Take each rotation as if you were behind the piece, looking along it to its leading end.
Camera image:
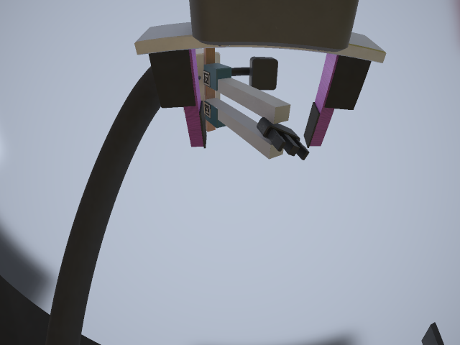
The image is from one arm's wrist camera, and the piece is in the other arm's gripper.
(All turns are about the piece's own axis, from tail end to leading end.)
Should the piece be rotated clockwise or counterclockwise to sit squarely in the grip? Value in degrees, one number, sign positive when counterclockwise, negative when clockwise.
-25
